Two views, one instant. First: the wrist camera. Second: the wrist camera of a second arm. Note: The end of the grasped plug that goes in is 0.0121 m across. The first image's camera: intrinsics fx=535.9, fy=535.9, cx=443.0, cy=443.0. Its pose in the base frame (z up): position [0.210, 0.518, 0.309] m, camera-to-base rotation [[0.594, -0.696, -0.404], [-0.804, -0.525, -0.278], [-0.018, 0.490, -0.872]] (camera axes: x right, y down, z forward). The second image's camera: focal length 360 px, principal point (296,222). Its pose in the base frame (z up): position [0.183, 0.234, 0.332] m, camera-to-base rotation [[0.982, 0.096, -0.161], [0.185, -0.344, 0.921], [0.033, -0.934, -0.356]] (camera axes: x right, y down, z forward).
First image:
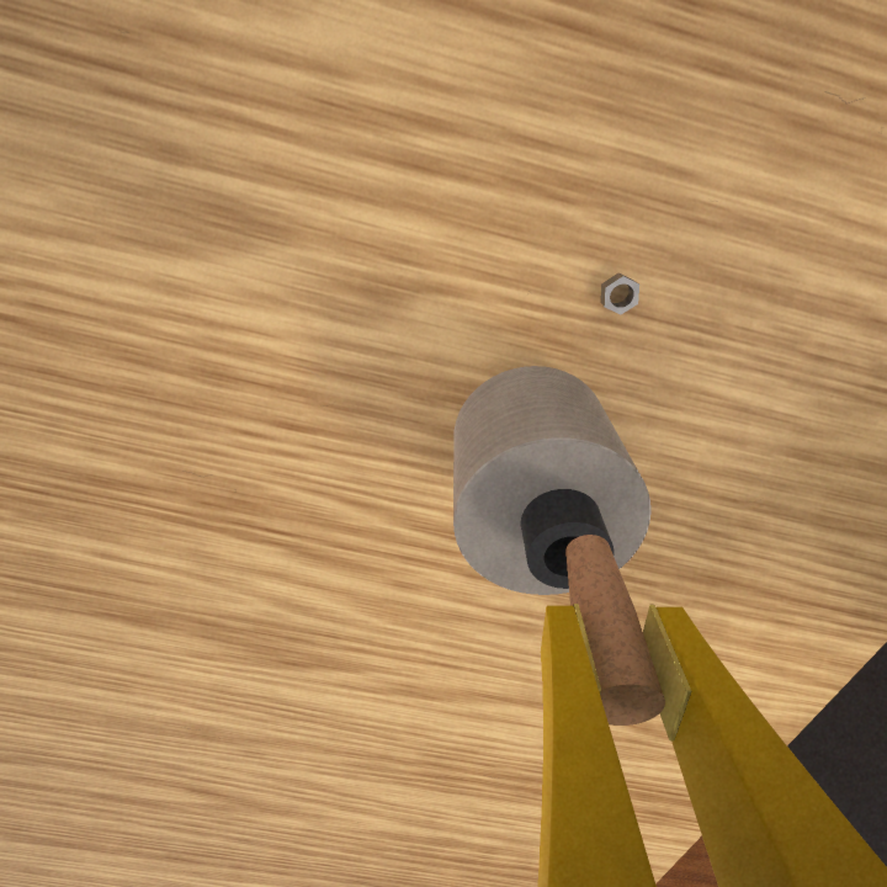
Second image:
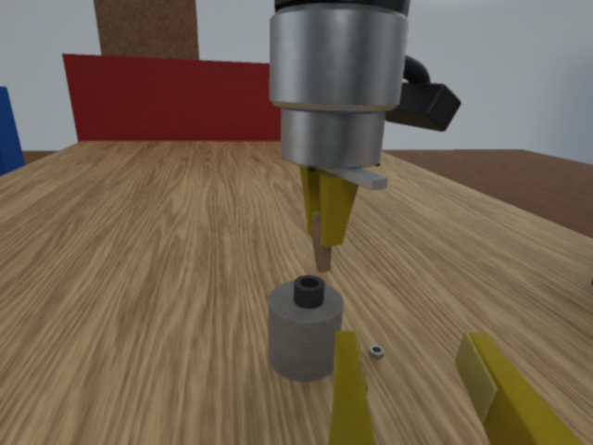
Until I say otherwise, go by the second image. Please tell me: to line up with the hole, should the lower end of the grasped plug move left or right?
left
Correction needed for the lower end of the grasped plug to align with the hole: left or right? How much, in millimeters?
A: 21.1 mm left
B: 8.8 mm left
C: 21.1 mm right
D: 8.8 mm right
B
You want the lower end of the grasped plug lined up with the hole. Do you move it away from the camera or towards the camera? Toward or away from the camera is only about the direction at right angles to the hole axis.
towards
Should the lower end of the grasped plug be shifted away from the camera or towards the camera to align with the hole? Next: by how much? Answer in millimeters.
4.0 mm towards
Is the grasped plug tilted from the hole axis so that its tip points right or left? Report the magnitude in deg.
6° right
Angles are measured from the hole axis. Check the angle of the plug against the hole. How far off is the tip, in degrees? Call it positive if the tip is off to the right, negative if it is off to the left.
+6°
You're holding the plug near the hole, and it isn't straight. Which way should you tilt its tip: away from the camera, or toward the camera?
toward
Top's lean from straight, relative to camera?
2° toward the camera.
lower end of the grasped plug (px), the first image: (587,550)
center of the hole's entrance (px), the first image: (570,556)
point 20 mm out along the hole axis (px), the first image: (588,621)
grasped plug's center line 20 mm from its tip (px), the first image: (606,629)
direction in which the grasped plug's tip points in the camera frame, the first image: [0.04, -0.58, 0.81]
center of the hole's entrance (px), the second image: (309,282)
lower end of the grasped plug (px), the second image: (323,268)
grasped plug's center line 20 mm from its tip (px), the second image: (322,241)
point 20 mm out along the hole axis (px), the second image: (310,255)
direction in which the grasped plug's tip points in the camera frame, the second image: [0.08, 0.92, 0.38]
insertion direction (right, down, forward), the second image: [-0.03, 0.93, 0.36]
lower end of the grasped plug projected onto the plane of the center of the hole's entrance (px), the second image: (322,280)
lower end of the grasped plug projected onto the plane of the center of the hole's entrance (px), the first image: (579,524)
